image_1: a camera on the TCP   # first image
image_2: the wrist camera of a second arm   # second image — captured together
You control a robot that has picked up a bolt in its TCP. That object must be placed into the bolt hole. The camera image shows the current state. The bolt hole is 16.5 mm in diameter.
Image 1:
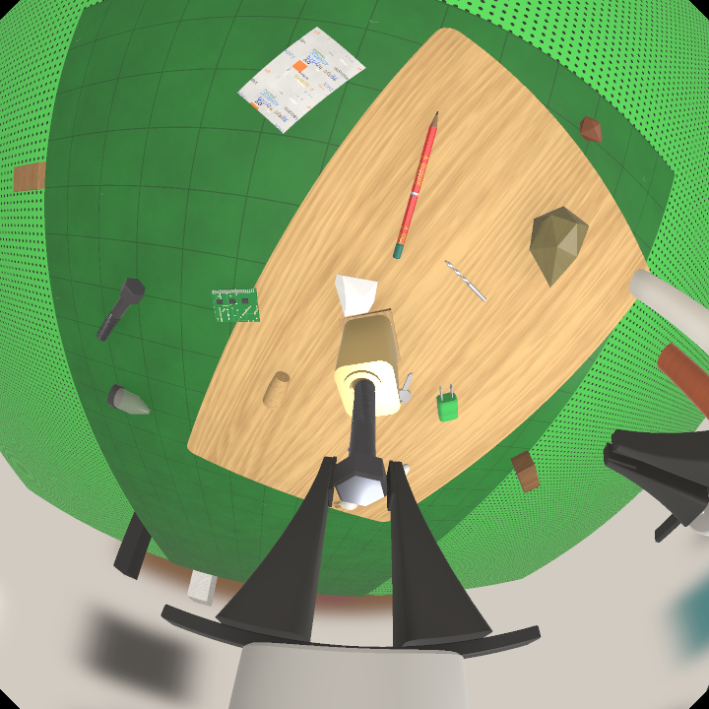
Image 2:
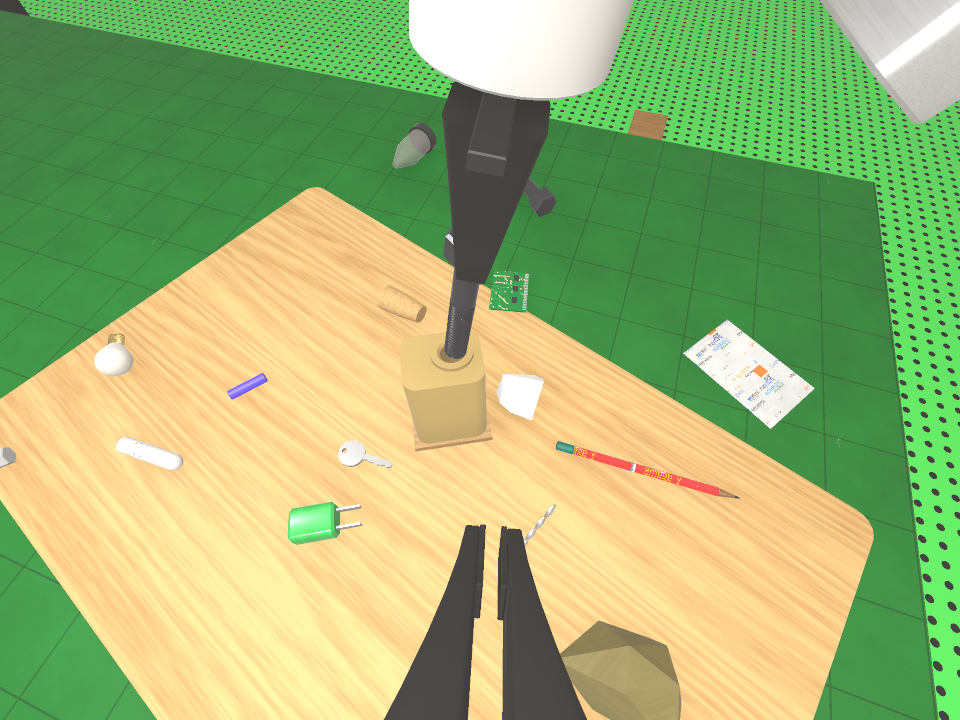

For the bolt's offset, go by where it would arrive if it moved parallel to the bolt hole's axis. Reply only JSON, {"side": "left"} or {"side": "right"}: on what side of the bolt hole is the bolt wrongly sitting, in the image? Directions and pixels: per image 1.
{"side": "right"}
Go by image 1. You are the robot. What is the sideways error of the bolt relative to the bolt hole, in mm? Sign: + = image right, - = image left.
+1.9 mm
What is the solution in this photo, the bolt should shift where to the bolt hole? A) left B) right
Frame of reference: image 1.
A
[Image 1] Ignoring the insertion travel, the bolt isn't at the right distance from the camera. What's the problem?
It's too close to the camera.
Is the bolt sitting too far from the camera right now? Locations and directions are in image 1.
No
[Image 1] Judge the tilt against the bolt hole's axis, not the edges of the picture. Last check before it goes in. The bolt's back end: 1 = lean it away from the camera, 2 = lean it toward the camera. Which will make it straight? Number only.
1
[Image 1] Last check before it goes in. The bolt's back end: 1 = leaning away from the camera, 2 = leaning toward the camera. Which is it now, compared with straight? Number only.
2
